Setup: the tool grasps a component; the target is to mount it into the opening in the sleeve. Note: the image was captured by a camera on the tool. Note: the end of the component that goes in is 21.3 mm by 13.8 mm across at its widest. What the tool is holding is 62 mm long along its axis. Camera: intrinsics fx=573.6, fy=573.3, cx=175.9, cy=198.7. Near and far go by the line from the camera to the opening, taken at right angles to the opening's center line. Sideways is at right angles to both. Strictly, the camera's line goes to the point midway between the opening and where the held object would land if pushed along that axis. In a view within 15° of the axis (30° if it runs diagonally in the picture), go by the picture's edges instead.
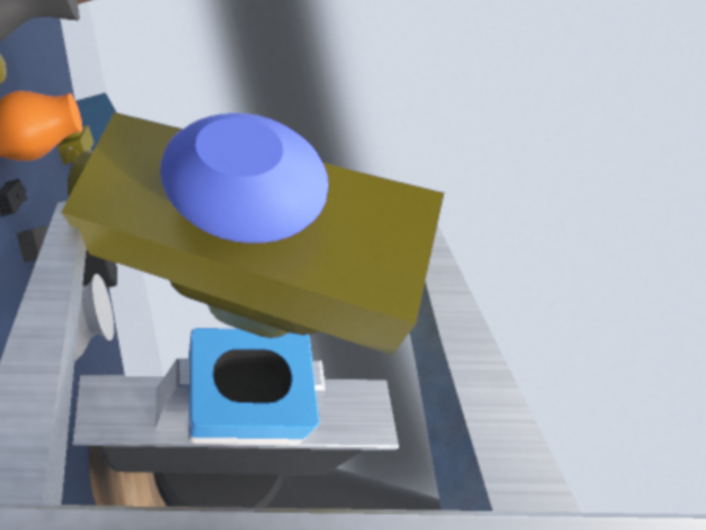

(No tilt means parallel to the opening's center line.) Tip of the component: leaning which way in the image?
Right
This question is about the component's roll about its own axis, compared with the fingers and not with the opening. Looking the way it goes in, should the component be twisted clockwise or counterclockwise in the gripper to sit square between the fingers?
It should be twisted counterclockwise in the gripper.
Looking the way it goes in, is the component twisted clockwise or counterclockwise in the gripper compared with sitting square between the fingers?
It's twisted clockwise in the gripper.
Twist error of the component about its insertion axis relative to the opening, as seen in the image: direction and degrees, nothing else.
clockwise 22°
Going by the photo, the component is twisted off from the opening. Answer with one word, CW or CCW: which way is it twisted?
CW
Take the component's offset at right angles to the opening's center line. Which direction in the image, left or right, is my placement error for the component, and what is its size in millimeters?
Left, 6 mm
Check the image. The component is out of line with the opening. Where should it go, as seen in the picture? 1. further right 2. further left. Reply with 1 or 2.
1
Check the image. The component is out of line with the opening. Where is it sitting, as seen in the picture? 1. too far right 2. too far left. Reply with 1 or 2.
2
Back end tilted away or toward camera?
toward
